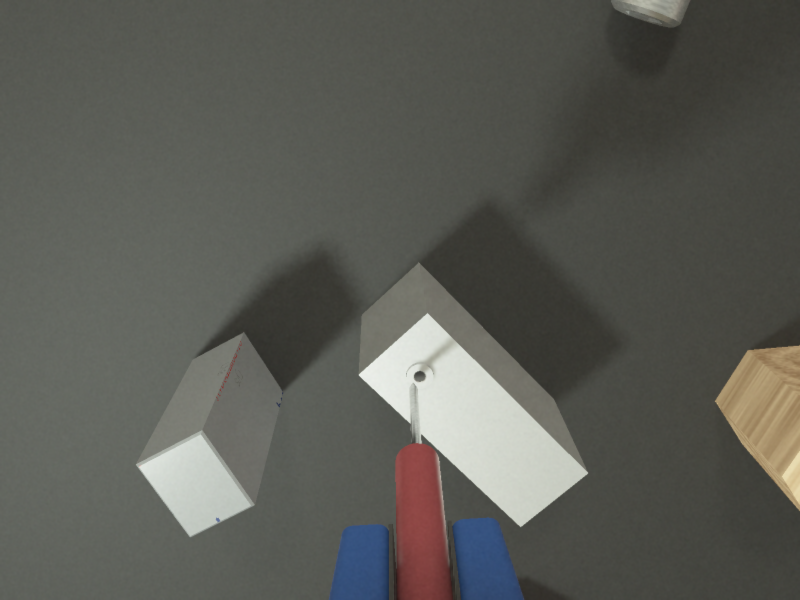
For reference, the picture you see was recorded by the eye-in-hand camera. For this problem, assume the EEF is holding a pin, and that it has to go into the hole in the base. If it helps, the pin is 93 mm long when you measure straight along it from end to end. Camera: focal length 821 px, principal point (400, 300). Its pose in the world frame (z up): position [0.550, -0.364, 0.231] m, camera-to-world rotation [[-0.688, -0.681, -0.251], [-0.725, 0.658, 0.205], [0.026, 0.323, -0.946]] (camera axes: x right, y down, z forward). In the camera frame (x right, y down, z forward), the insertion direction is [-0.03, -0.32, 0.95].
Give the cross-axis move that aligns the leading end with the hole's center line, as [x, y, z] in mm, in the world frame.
[-1.0, -1.6, 0.0]

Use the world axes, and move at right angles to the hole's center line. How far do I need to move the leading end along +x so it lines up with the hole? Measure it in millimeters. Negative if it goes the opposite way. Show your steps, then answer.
Move right ≈ 1.9 mm, along [-0.61, -0.79, 0.00]
Move farther from the camera ≈ -0.2 mm, along [-0.79, 0.61, 0.00]
x: 1.9 × -0.61 + -0.2 × -0.79 = -1.0 mm
=> -1.0

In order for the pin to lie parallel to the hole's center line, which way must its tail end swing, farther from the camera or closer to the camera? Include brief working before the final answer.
If it were straight, the pin would be seen about 25° from end-on
It's seen about 27° from end-on
Its tail end leans 27 - 25 = 2° farther from the camera, so its leading end points closer to the camera
=> closer

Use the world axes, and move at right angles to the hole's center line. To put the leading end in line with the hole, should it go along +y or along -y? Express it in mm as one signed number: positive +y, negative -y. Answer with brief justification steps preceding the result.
Move right ≈ 1.9 mm, along [-0.61, -0.79, 0.00]
Move farther from the camera ≈ -0.2 mm, along [-0.79, 0.61, 0.00]
y: 1.9 × -0.79 + -0.2 × 0.61 = -1.6 mm
=> -1.6

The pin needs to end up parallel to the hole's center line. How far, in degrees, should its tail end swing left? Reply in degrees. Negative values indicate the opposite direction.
-1
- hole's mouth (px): (419, 376)
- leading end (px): (412, 383)
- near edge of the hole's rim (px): (419, 371)
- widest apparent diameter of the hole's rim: 12 px
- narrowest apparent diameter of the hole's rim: 11 px
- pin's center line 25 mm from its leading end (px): (415, 435)
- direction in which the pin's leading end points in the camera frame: [-0.01, -0.36, 0.93]
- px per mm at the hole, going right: 4.0
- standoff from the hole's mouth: 2.8 mm
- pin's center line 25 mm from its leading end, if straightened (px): (417, 431)
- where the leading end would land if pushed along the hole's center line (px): (412, 378)
